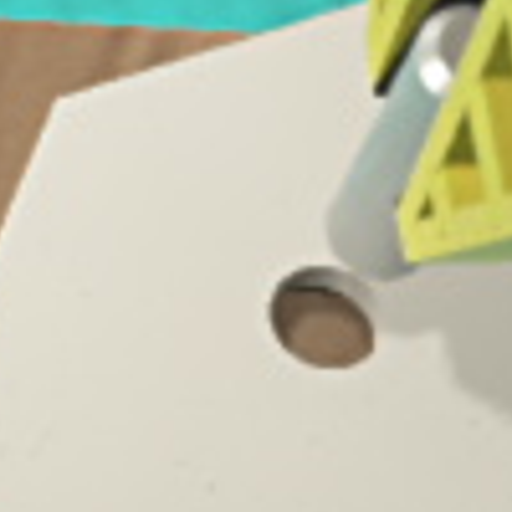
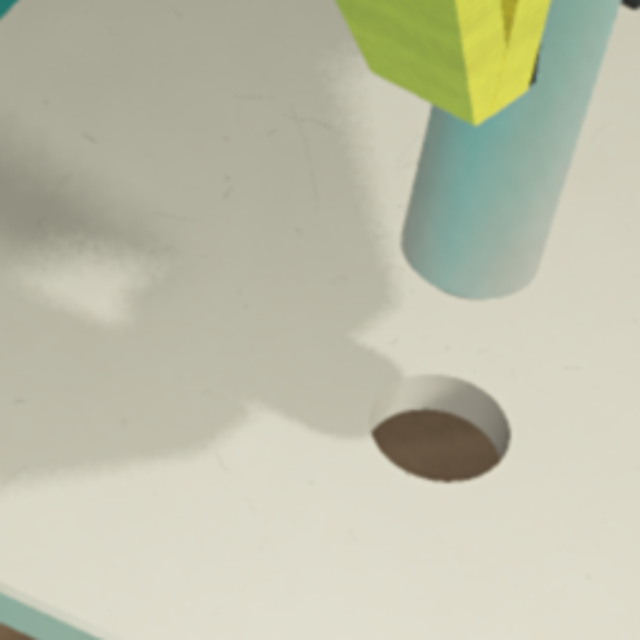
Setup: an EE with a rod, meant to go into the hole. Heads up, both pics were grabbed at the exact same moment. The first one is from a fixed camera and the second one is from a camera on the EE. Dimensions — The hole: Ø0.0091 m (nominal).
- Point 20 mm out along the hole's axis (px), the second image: [493, 196]
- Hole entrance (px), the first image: [326, 317]
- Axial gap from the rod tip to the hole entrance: 13.9 mm
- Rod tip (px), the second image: [465, 265]
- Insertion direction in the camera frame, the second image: [-0.09, 0.65, 0.76]
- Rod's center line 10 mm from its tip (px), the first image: [404, 183]
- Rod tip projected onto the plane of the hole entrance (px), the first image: [337, 317]
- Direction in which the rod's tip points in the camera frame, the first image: [-0.38, 0.34, 0.86]
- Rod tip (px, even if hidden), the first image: [374, 236]
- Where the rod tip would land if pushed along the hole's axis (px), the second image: [431, 419]
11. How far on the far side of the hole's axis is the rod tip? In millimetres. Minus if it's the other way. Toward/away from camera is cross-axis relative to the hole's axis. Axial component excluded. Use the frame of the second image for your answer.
0.5
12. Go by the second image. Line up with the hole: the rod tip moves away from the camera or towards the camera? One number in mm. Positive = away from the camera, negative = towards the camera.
-0.5
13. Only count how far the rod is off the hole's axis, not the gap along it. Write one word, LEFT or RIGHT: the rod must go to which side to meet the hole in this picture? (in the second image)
RIGHT
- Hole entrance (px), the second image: [440, 427]
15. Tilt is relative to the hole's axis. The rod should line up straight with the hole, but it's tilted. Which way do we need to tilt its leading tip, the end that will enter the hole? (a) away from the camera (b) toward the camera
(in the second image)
a
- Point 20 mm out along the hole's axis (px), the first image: [381, 199]
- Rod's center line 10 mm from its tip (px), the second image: [502, 131]
